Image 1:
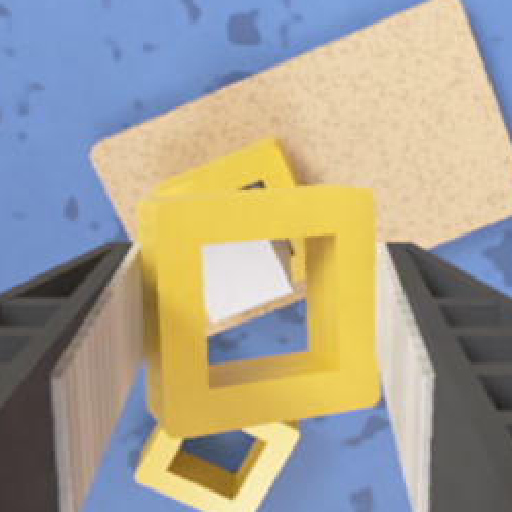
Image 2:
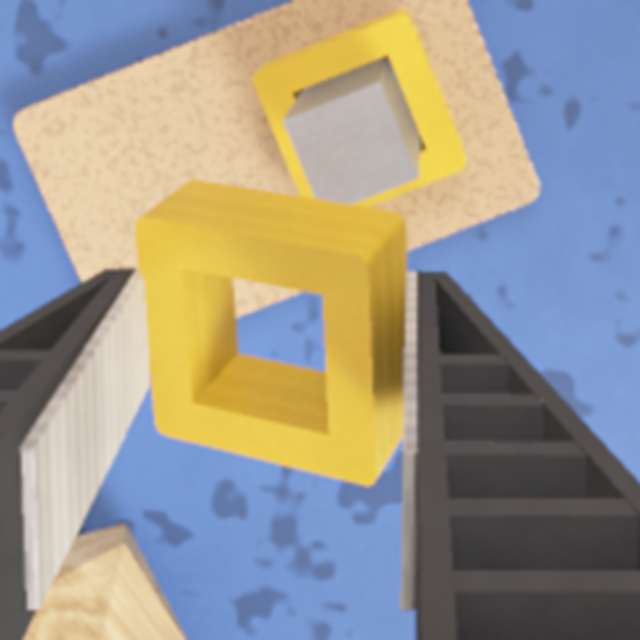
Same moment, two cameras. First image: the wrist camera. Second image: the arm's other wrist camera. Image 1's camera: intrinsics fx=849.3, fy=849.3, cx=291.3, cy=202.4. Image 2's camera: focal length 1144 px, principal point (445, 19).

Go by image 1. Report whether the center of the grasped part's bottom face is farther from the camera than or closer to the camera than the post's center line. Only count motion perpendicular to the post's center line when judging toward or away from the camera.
Closer
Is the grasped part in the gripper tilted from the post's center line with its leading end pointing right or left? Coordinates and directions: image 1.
Left
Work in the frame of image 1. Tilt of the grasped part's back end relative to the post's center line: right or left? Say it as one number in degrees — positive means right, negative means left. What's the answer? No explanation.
19
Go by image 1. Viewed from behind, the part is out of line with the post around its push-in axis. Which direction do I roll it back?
Counterclockwise
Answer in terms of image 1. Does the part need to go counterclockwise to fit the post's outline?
Yes
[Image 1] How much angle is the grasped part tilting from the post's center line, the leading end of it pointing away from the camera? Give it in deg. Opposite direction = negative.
14
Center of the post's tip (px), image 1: (235, 269)
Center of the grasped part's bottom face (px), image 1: (246, 295)
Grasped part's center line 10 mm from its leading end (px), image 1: (272, 309)
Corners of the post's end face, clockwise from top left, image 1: (176, 248), (257, 214), (292, 291), (213, 322)
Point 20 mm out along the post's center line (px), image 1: (228, 315)
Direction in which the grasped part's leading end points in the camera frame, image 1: [-0.37, -0.06, 0.93]
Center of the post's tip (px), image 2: (350, 149)
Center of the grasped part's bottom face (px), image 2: (298, 302)
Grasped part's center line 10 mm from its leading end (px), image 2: (256, 349)
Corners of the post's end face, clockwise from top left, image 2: (282, 120), (379, 81), (419, 178), (322, 216)
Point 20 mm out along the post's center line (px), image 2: (340, 183)
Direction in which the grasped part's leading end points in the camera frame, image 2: [0.35, -0.28, 0.89]
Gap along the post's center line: 36.7 mm
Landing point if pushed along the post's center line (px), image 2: (327, 215)
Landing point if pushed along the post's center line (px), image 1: (253, 215)
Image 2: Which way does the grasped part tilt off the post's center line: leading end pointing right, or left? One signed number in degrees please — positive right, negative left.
21
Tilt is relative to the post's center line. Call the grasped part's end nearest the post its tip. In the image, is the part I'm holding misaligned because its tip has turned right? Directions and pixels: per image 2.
Yes
